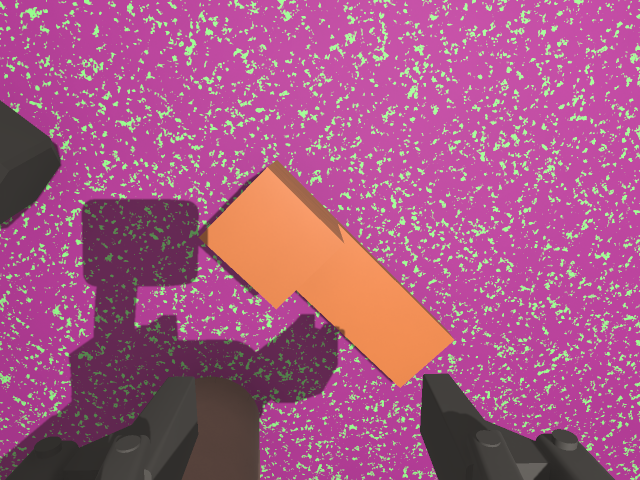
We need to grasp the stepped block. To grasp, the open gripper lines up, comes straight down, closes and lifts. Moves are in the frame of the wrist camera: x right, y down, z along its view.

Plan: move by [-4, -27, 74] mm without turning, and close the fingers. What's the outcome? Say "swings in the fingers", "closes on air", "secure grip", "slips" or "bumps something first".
closes on air
